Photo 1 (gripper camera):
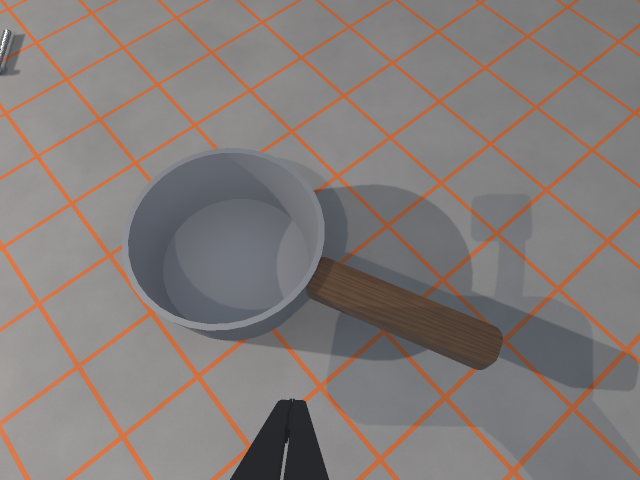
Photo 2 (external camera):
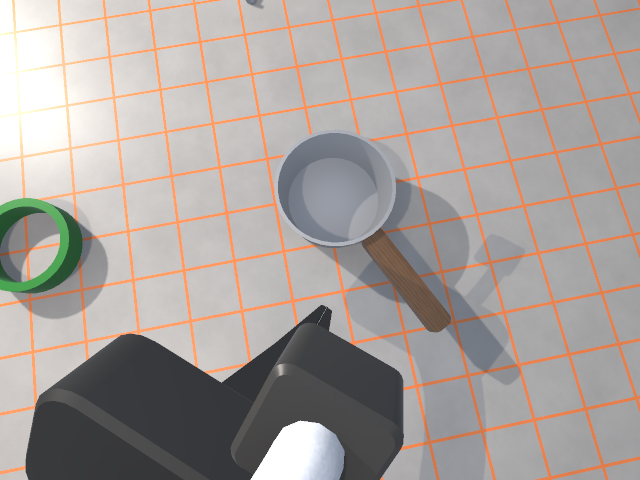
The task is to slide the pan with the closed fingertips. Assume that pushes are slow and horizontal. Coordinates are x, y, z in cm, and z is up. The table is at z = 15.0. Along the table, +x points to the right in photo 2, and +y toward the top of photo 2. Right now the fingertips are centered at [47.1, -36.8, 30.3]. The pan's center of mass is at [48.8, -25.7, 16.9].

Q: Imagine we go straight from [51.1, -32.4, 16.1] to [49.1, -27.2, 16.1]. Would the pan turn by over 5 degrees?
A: No.
